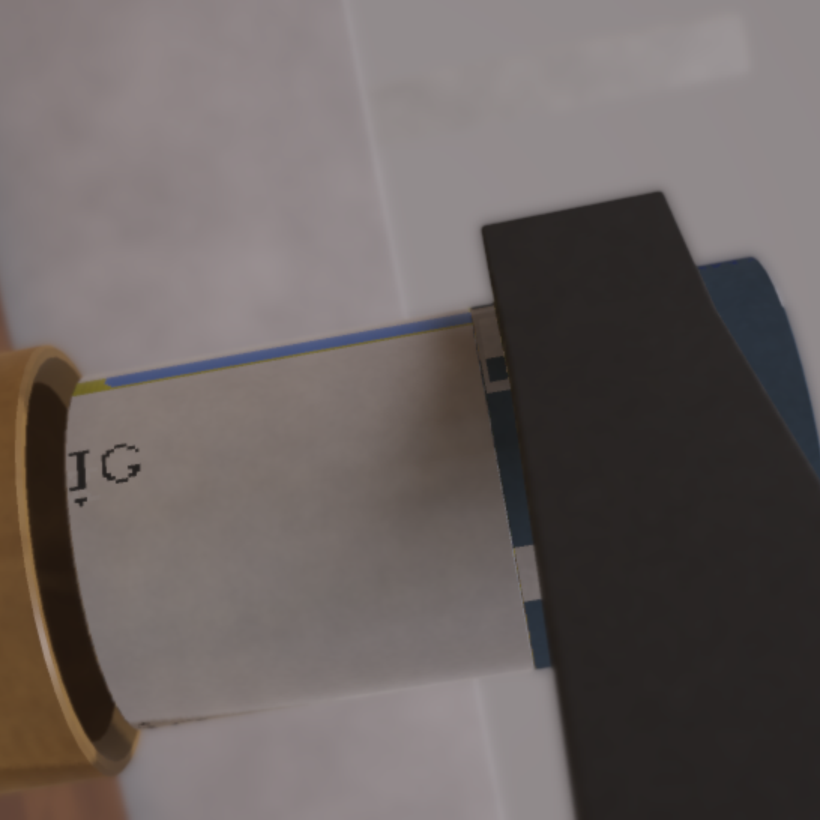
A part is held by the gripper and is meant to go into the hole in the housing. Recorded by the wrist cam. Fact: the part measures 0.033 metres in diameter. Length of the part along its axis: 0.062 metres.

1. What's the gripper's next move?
It's lined up and straight, so guide it straight in.
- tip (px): (115, 551)
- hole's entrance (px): (90, 556)
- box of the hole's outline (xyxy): [32, 378, 139, 738]
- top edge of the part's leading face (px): (87, 376)
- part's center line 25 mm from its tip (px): (381, 506)
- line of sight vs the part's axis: 77°
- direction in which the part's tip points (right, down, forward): [-0.98, 0.17, 0.13]
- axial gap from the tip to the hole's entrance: 2.4 mm
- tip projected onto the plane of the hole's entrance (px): (90, 555)
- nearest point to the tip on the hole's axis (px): (115, 552)
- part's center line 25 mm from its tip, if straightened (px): (381, 505)
